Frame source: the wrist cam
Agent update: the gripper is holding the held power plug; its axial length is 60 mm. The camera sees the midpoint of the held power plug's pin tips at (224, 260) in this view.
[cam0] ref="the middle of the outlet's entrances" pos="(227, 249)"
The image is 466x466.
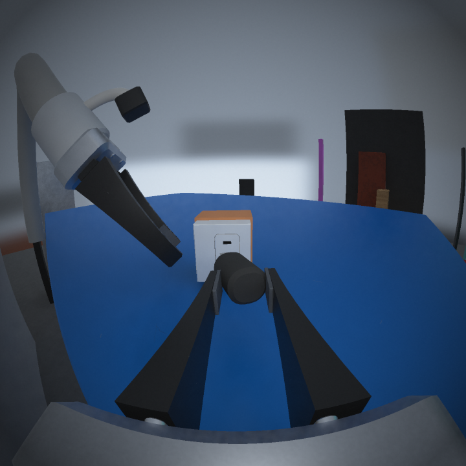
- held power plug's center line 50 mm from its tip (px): (243, 282)
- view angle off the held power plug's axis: 22°
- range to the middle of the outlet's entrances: 21.0 cm
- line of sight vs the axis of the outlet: 19°
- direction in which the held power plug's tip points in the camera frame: [-0.29, -0.16, 0.94]
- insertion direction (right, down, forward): [0.04, -0.25, 0.97]
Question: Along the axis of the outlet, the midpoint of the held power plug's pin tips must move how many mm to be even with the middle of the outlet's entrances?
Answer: Unclear at this size: probably 19 to 41 mm. A closer look would help.
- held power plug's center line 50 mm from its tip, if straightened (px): (218, 289)
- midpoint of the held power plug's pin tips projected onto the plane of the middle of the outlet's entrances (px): (226, 250)
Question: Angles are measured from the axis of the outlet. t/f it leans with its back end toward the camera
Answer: true
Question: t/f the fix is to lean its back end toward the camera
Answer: false
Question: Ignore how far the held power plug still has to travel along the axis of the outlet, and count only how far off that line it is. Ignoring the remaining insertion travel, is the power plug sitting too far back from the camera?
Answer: Yes.
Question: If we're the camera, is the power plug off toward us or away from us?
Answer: away from us
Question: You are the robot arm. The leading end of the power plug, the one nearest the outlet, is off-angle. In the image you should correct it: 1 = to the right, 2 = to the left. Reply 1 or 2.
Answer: 1
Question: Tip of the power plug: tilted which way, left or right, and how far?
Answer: 17° to the left
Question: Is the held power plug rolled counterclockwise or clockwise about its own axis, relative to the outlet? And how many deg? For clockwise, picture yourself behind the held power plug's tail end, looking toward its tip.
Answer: counterclockwise, 2°
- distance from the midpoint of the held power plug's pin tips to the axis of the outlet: 1.8 mm
